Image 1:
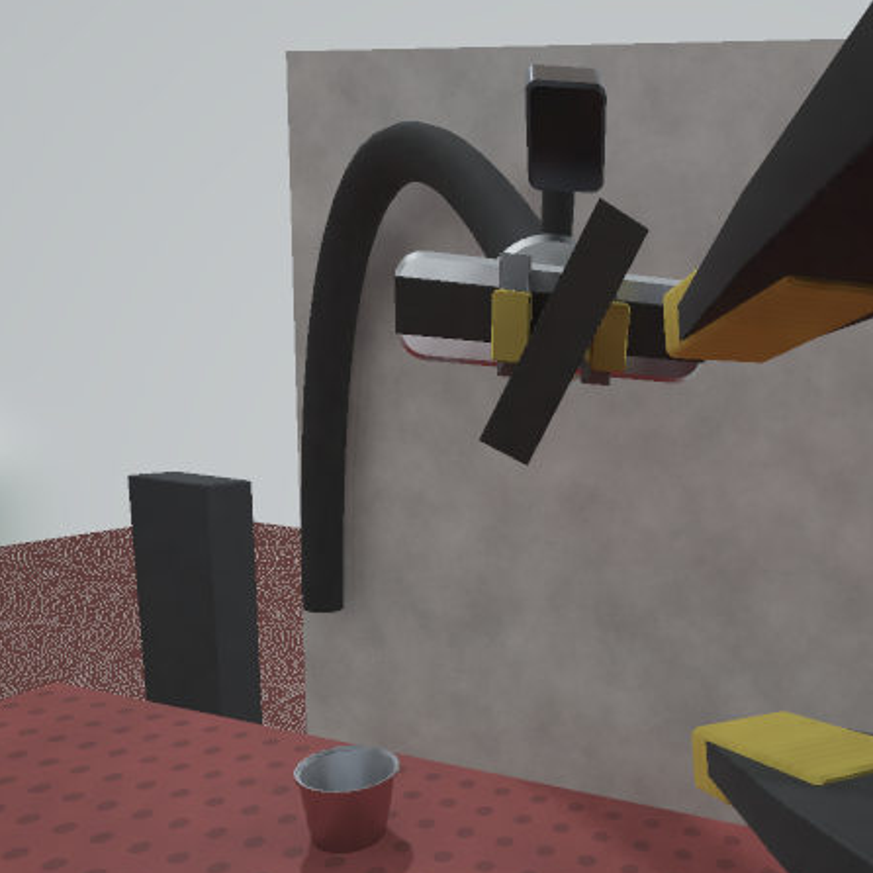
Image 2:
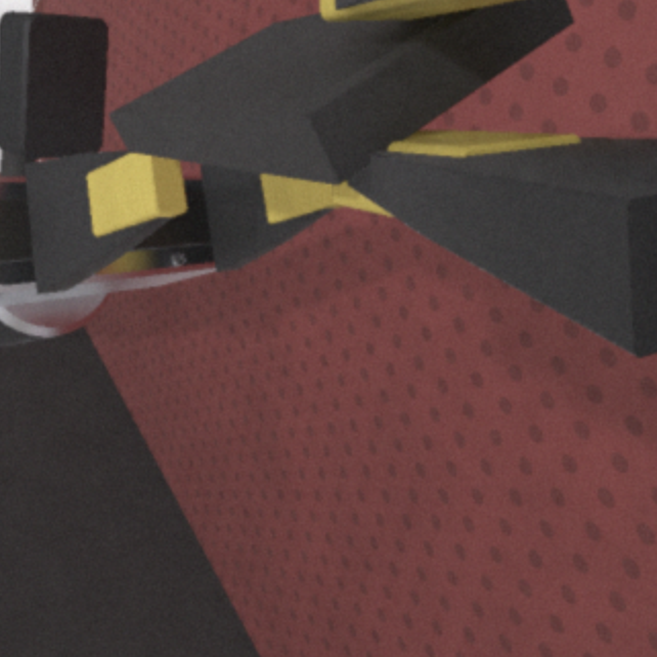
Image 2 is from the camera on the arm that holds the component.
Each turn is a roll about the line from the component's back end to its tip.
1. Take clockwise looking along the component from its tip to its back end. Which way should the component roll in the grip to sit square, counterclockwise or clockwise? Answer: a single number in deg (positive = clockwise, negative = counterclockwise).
-24

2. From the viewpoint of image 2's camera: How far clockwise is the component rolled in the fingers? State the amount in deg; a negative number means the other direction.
-24

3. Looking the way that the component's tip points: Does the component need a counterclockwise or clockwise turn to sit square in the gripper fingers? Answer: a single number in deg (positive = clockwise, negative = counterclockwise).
24
